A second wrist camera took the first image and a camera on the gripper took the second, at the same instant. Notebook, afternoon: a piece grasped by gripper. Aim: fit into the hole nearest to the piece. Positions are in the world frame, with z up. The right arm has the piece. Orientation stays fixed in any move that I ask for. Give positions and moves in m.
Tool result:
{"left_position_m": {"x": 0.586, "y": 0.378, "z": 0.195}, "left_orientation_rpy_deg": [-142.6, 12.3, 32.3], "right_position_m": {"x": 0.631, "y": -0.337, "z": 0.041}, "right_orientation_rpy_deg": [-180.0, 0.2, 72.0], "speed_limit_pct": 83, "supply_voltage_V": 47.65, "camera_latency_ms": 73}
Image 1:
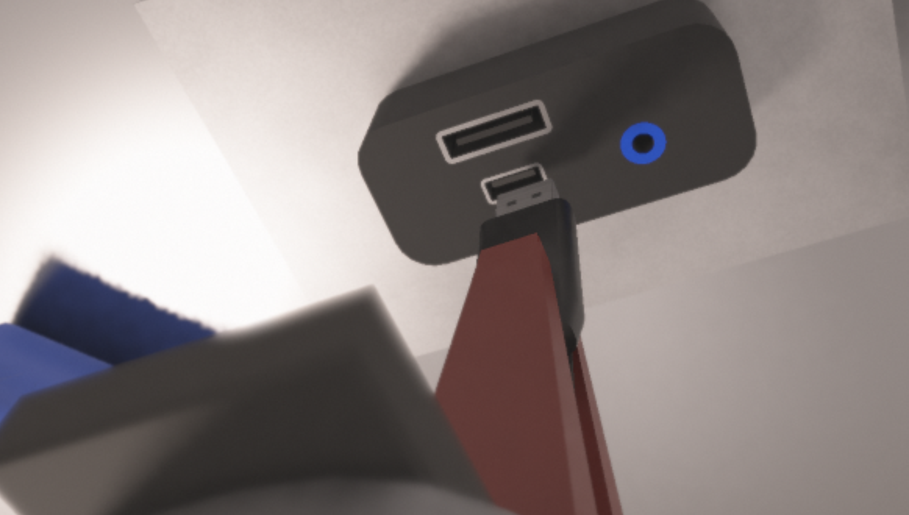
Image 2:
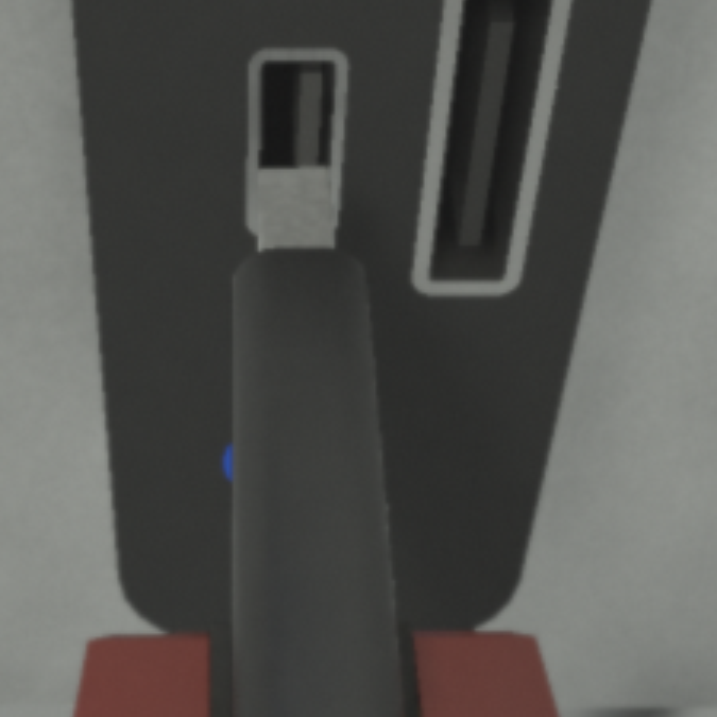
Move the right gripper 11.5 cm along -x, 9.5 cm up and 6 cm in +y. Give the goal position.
{"x": 0.516, "y": -0.277, "z": 0.136}
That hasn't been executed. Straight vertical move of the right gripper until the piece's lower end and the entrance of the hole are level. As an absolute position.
{"x": 0.631, "y": -0.337, "z": 0.034}
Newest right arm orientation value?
[-180.0, 0.2, 72.0]
